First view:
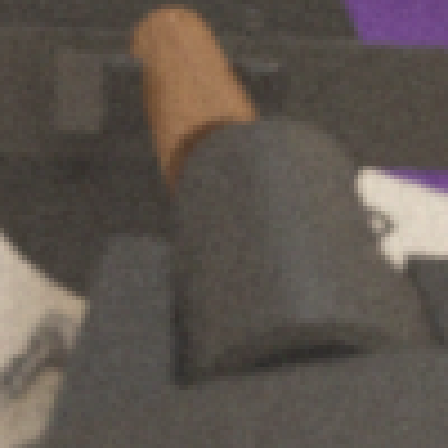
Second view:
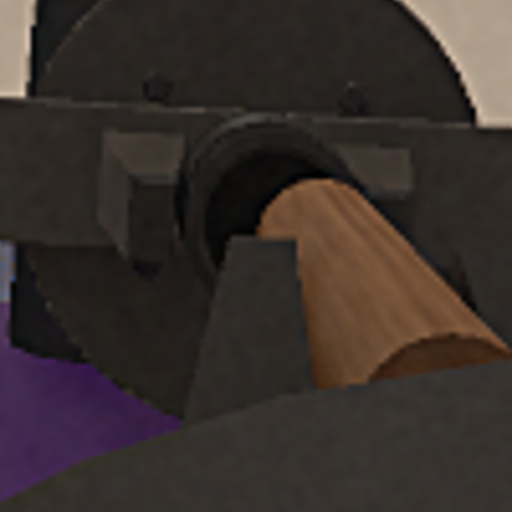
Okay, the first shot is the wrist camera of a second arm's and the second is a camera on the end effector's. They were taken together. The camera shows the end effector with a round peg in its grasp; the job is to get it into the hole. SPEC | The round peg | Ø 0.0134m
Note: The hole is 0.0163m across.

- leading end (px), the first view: (223, 173)
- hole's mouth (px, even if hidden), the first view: (266, 201)
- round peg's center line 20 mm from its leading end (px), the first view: (198, 112)
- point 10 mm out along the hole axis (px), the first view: (256, 157)
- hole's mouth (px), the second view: (276, 227)
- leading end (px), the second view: (320, 242)
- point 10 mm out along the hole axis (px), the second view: (281, 239)
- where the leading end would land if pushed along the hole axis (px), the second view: (314, 234)
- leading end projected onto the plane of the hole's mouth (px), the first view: (227, 203)

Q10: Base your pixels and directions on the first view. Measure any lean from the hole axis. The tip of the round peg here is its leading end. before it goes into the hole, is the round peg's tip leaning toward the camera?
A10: yes

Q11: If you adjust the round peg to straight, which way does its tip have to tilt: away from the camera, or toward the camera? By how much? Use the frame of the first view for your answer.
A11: Away from the camera, 5 degrees

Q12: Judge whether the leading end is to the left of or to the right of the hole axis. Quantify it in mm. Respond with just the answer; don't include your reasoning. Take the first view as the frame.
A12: left, 4.3 mm

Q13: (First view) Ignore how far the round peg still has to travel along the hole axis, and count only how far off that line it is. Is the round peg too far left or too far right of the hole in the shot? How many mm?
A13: Left, 4.3 mm

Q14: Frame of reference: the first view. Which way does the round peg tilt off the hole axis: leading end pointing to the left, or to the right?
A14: right

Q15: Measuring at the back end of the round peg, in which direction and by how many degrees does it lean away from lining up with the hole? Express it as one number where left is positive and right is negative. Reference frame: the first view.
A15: +6°
